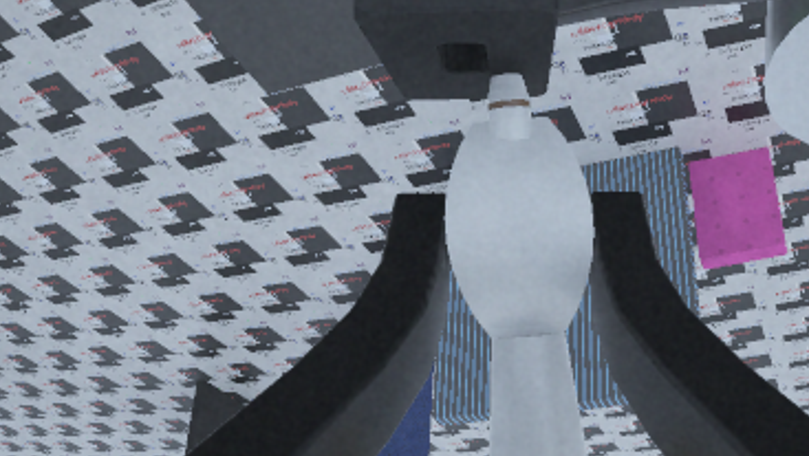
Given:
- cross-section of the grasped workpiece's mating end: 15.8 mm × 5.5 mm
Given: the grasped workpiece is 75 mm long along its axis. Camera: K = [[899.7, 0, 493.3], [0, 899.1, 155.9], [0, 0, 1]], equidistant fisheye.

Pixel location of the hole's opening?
(463, 59)

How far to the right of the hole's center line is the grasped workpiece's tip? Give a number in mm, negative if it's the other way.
5.8

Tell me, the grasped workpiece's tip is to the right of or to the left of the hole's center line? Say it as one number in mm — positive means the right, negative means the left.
5.8

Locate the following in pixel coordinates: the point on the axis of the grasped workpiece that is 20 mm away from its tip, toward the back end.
(519, 228)

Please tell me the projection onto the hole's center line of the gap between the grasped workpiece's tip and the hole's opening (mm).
2.2 mm

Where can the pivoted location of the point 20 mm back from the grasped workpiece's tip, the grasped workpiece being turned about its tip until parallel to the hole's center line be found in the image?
(510, 228)

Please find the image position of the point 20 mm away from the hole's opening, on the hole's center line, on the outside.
(466, 210)

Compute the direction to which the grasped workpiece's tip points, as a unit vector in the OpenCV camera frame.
[-0.08, -0.99, 0.13]

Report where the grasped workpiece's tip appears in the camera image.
(506, 83)

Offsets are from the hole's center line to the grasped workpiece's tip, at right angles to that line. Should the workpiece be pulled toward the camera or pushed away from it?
pulled

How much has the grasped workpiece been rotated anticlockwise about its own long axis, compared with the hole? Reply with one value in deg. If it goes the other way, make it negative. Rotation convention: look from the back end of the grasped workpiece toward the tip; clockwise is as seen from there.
0

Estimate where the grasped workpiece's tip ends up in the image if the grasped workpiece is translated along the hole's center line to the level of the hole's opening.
(506, 67)
